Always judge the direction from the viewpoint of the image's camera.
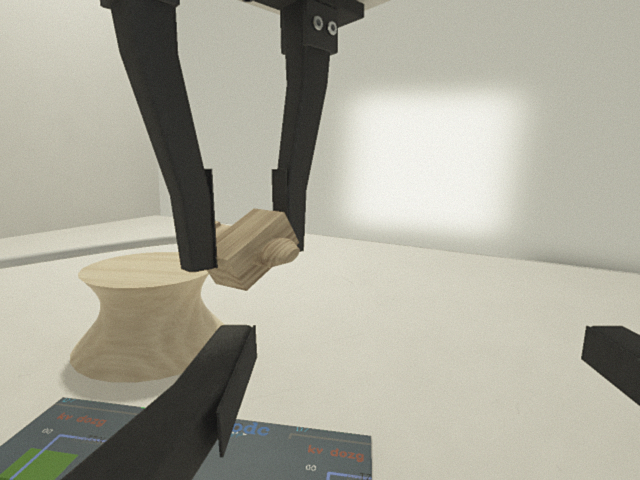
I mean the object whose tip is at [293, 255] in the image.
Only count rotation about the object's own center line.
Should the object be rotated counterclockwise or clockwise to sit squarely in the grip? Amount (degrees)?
Clockwise, 29.0°
